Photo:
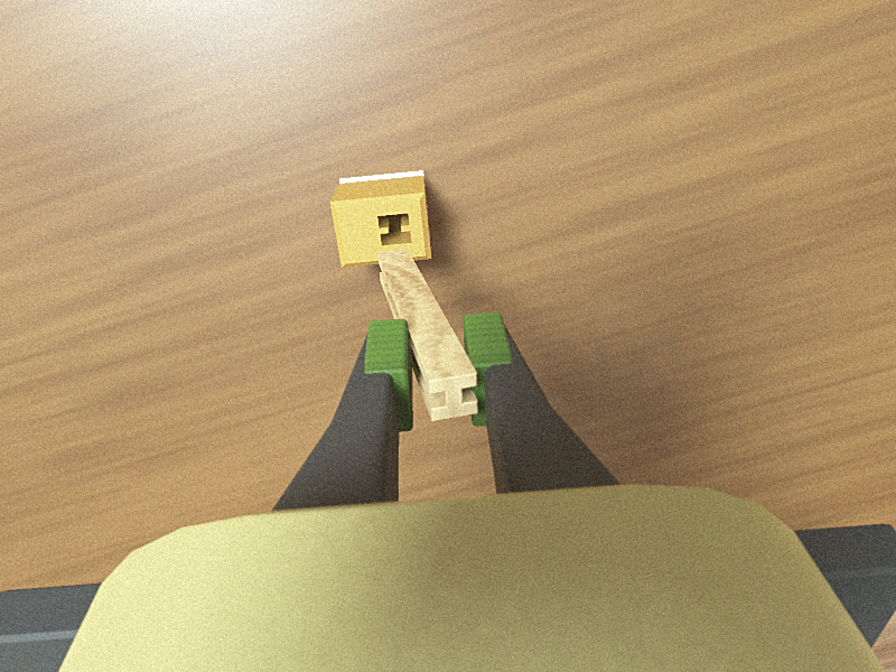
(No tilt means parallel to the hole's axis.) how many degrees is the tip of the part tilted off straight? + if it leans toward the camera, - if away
-2°

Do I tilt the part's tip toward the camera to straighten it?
Yes.

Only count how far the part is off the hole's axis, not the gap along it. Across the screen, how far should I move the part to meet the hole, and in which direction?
0.8 mm to the left

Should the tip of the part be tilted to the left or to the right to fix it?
The tip should be tilted to the right.

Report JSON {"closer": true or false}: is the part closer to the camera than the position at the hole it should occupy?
{"closer": false}

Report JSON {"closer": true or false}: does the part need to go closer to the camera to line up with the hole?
{"closer": true}
